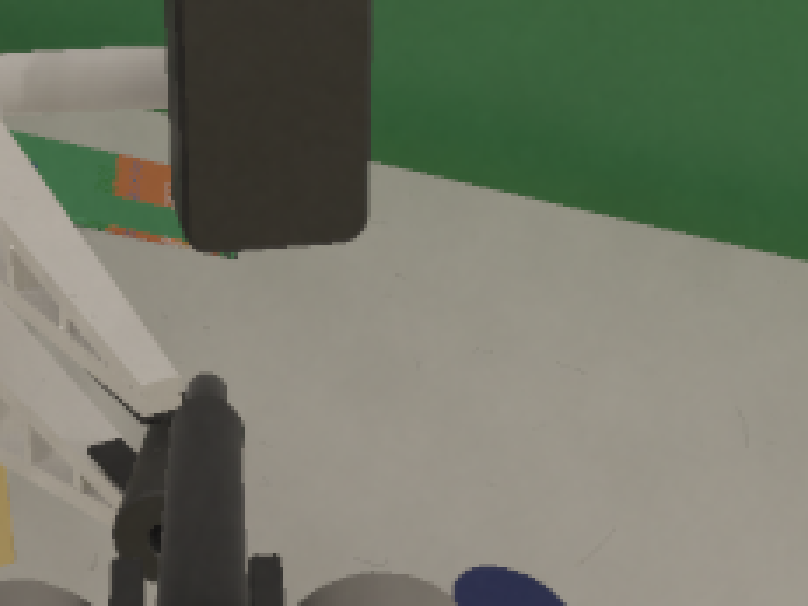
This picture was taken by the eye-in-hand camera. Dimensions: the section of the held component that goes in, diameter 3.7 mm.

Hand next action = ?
Tilt the held component's tail end 5.4° left and 7.7° to the far side, pivoting on its tip. Shift the held component 26.5 mm to the far side. Then slide it straight in.
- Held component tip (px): (206, 391)
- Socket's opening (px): (166, 540)
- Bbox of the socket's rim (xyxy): [147, 524, 184, 556]
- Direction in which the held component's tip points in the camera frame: [0.00, -0.27, 0.96]
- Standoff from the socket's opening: 15.5 mm
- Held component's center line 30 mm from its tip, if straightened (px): (150, 580)
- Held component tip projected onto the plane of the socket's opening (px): (227, 321)
